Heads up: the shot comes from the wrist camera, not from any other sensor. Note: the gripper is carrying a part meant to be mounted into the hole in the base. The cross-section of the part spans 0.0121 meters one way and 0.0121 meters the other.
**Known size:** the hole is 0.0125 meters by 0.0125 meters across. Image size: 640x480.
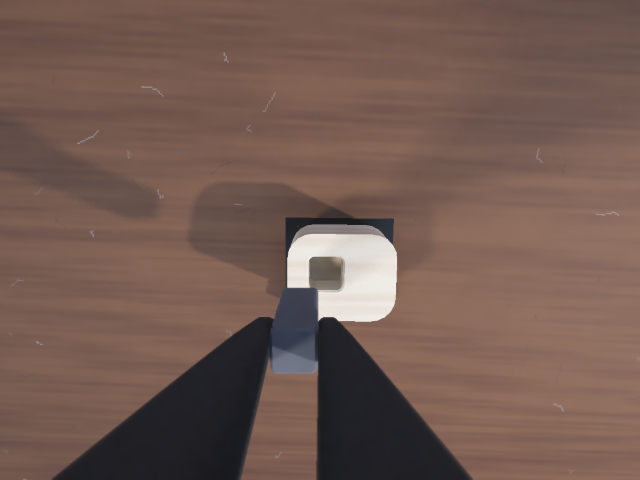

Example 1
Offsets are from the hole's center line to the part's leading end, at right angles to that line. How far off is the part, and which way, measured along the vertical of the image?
6.8 mm toward the bottom

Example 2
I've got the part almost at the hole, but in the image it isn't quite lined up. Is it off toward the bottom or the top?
bottom

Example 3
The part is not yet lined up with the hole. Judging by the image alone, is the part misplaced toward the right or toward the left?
Toward the left

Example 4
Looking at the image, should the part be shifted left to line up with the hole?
No

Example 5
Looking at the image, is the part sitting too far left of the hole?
Yes
